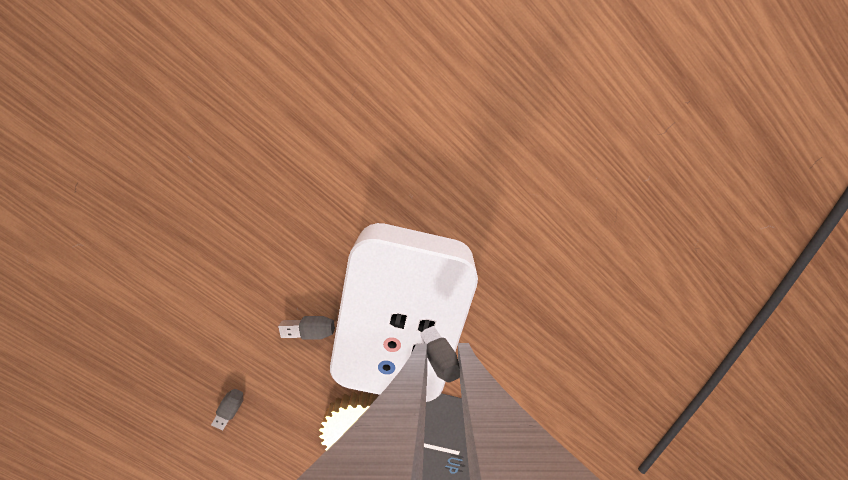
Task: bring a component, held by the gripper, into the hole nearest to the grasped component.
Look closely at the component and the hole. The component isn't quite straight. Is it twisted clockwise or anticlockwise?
anticlockwise
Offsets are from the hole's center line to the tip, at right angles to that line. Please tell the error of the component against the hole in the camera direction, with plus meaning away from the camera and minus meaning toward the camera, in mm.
-2.6 mm
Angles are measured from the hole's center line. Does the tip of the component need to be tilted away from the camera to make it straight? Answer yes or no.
no
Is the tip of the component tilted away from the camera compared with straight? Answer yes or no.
yes
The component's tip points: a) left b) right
a
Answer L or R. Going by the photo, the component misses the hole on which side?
R
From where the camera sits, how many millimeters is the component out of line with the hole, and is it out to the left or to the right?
1.3 mm, to the right
